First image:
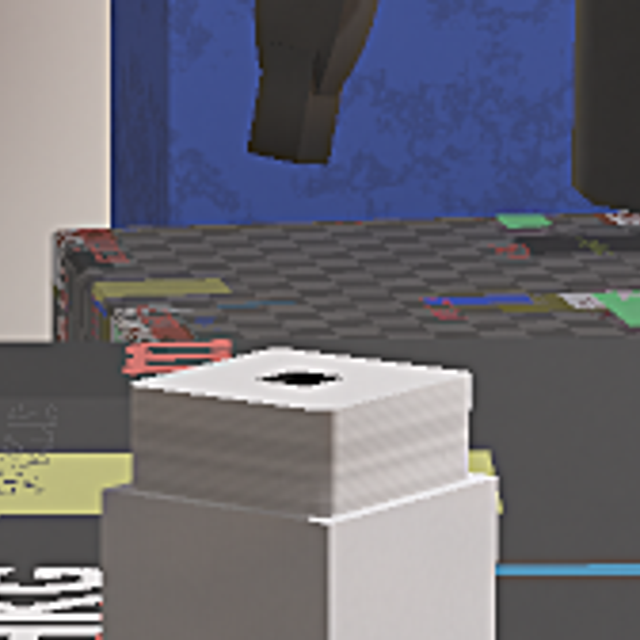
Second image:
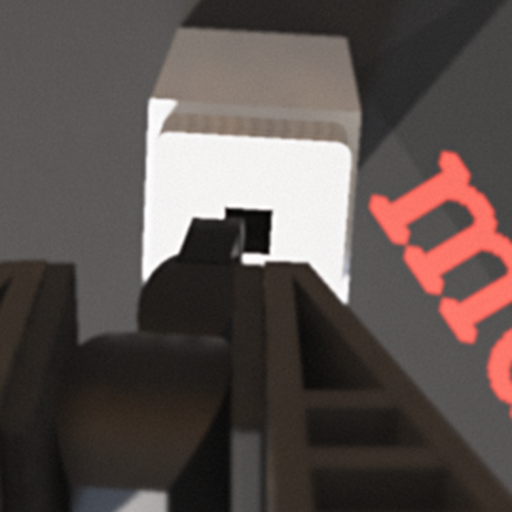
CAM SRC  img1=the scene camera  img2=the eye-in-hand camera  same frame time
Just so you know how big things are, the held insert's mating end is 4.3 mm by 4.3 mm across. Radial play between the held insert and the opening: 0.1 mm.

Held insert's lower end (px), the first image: (287, 159)
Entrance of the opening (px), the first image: (300, 378)
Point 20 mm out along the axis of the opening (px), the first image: (303, 101)
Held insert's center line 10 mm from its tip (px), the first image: (313, 17)
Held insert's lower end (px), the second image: (218, 239)
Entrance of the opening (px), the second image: (247, 231)
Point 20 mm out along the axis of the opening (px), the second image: (240, 310)
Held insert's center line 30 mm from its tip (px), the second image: (145, 453)
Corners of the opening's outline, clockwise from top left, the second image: (224, 206), (273, 209), (270, 255), (222, 252)
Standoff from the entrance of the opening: 17 mm
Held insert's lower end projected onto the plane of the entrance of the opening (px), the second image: (226, 180)
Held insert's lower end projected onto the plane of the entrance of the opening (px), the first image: (285, 392)
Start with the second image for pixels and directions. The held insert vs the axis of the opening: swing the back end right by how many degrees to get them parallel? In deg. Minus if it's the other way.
5
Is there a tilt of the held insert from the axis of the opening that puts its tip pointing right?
Yes
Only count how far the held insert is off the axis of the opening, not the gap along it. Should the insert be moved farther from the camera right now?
Yes
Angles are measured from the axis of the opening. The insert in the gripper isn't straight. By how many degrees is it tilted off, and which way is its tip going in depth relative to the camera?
9°, tip toward the camera
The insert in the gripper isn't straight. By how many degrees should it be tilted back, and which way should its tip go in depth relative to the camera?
9°, tip away from the camera
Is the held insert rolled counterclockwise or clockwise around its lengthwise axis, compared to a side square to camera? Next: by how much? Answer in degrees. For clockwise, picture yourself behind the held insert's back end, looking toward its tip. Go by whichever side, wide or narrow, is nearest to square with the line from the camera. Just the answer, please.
Counterclockwise, 18°
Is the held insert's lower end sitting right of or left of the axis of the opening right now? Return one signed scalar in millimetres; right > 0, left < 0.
-2
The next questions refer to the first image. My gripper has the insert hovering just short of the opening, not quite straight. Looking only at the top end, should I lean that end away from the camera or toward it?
Toward the camera.
